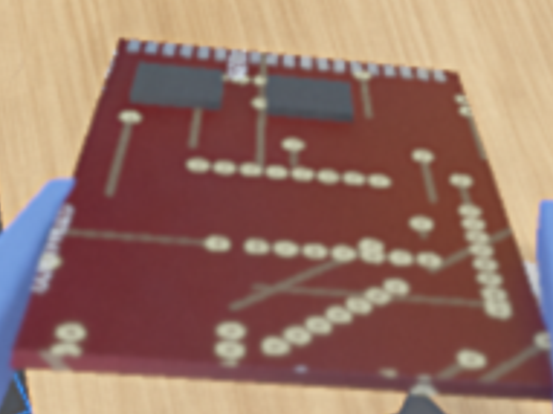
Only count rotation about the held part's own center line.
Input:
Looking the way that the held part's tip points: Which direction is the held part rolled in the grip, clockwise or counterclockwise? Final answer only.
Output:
Clockwise
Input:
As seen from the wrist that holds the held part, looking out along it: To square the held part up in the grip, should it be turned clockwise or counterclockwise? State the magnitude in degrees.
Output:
Counterclockwise, 6 degrees
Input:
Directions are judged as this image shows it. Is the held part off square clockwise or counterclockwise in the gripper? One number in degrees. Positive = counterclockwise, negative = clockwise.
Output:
-6
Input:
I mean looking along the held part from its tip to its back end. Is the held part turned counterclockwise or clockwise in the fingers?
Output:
Counterclockwise
